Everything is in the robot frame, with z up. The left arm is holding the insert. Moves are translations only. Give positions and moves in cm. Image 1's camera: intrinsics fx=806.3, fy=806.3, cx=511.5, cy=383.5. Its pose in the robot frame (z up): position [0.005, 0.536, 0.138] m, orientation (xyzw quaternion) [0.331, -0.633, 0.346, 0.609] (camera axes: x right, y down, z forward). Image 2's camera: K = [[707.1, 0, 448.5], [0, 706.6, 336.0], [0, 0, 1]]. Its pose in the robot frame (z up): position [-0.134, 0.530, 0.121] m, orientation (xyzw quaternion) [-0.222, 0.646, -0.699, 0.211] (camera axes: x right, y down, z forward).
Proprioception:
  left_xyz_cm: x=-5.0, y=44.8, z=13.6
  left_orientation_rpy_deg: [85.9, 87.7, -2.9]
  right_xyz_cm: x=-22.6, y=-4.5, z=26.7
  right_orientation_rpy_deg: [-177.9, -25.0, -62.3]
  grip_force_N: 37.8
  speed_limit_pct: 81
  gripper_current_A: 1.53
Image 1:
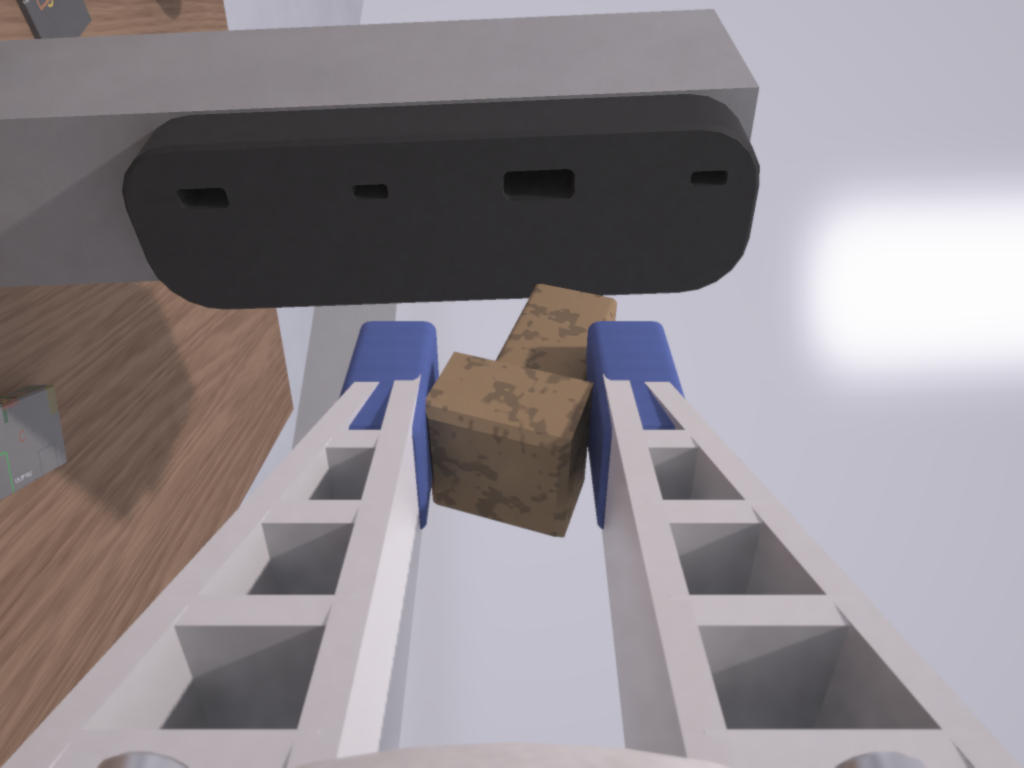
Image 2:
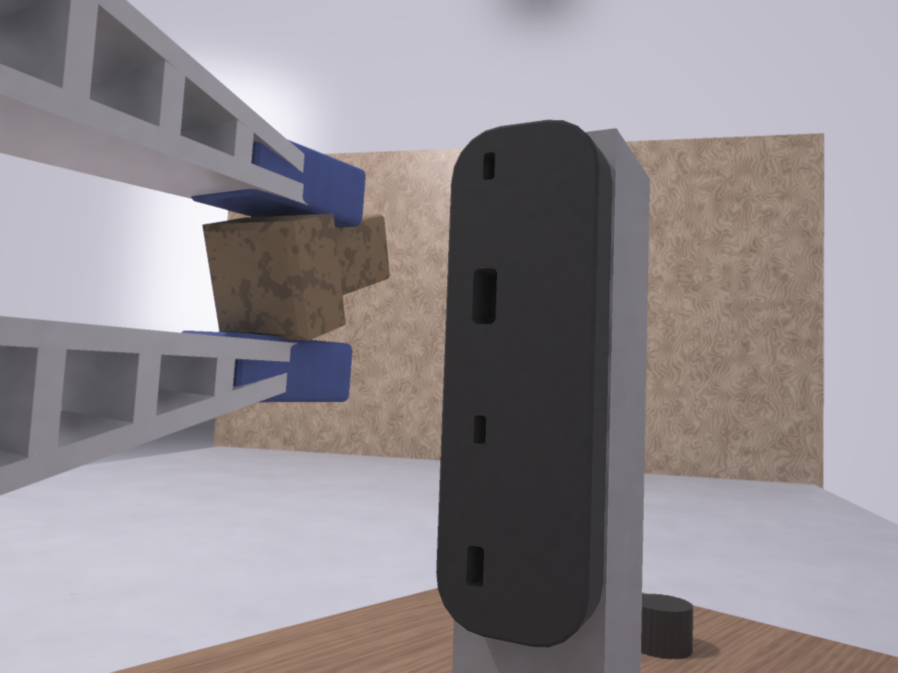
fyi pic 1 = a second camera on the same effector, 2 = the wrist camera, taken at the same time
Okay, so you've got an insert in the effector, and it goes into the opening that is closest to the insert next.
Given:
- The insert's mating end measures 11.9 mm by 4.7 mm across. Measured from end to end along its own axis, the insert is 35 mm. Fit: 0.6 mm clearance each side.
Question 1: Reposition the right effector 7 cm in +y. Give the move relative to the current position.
x=0.0, y=7.0, z=0.0
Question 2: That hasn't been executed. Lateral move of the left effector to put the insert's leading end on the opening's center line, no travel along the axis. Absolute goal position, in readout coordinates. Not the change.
x=-5.4, y=44.7, z=13.2
